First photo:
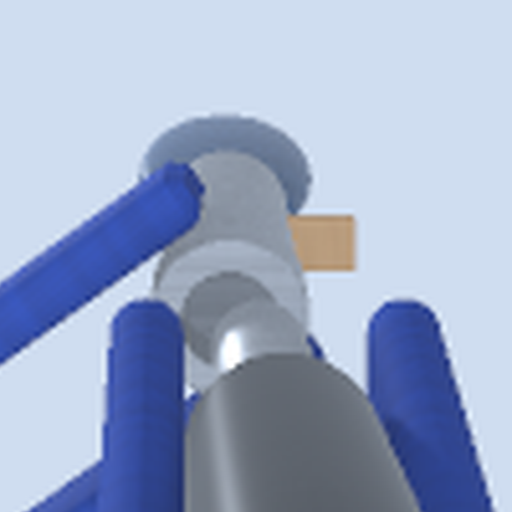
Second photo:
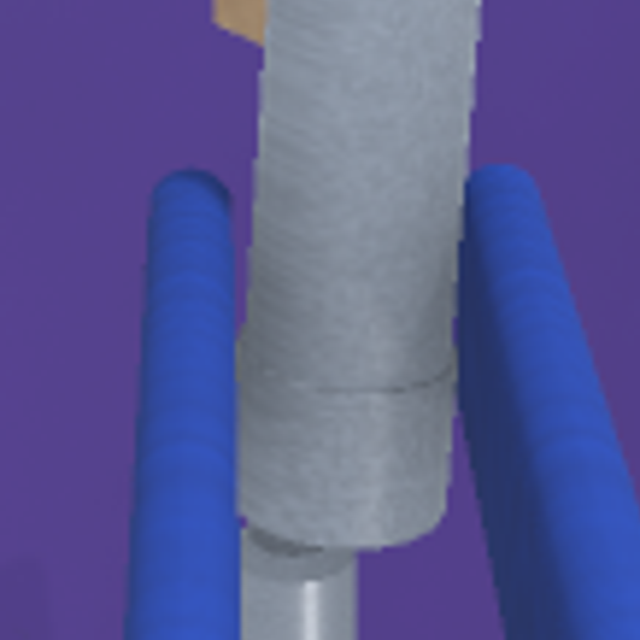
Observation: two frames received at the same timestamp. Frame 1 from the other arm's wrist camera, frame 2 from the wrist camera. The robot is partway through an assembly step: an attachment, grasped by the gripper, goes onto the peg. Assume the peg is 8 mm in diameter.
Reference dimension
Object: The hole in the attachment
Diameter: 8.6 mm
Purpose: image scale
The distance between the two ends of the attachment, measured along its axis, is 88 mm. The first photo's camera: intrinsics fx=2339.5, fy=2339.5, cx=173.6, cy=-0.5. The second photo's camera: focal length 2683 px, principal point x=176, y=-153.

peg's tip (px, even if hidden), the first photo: x=259, y=345
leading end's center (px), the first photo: x=230, y=320
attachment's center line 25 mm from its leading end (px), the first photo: x=227, y=254
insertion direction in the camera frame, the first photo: [0.00, 0.01, -1.00]
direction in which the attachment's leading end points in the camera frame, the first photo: [-0.01, 0.12, -0.99]
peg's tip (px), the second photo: x=292, y=532
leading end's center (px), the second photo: x=335, y=498
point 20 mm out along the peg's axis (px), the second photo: x=288, y=248
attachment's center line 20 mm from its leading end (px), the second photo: x=358, y=201
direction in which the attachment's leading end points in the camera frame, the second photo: [-0.06, 0.97, 0.23]
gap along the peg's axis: 3.0 mm
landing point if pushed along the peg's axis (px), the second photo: x=336, y=539
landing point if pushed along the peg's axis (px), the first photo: x=230, y=325
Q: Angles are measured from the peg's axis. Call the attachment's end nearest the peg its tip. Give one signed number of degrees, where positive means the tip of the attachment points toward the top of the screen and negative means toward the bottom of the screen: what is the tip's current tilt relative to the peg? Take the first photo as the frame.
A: -6.3
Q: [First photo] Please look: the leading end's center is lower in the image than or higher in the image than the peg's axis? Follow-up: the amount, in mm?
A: higher, 1.7 mm
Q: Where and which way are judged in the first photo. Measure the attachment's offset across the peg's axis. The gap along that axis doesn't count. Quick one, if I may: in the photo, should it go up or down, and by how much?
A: Down, 1.7 mm
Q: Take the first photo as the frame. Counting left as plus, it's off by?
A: 2.4 mm
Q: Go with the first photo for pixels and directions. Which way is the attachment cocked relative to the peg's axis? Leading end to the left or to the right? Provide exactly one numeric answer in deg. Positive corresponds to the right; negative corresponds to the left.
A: -0.9
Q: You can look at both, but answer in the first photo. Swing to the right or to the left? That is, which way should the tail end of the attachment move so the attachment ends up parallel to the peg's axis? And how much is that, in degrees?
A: left, 0.9°
